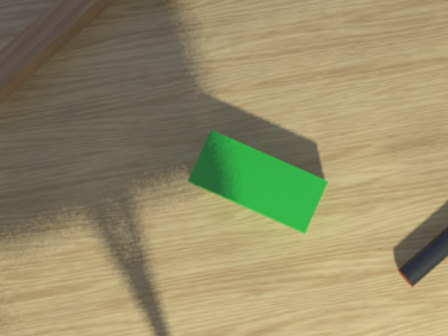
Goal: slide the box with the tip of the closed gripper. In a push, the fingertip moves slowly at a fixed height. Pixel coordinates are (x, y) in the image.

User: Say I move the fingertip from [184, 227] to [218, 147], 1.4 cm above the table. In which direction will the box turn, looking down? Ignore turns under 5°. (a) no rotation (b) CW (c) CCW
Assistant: b
